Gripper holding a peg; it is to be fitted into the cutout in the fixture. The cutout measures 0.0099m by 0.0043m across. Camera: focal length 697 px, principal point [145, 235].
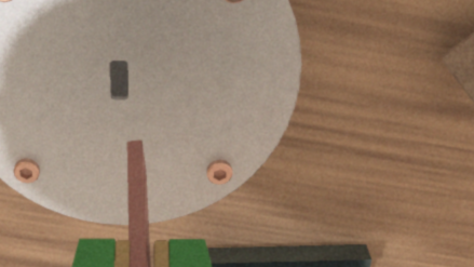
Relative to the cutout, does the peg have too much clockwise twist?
No.

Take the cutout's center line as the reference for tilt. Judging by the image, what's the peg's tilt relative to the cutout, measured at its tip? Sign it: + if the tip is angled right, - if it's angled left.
-3°

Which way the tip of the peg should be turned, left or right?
It should be turned to the right.

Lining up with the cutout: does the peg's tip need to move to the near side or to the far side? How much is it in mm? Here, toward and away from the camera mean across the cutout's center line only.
Near side, 1.9 mm

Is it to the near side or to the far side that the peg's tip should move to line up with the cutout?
Near side

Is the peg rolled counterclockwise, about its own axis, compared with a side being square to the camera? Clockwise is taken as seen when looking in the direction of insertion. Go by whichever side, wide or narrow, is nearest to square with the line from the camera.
Yes

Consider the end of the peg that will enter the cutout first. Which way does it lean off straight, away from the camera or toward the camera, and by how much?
Toward the camera, 6°

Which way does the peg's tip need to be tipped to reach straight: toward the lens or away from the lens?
Away from the lens, by 6°.
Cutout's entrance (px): [119, 80]
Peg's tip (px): [136, 157]
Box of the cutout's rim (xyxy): [109, 60, 128, 99]
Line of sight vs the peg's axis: 39°
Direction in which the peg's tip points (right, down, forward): [-0.03, -0.72, 0.70]

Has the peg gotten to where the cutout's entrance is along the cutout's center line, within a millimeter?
No
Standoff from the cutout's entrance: 29.2 mm
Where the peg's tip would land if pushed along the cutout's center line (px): [139, 89]
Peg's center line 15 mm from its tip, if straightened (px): [135, 201]
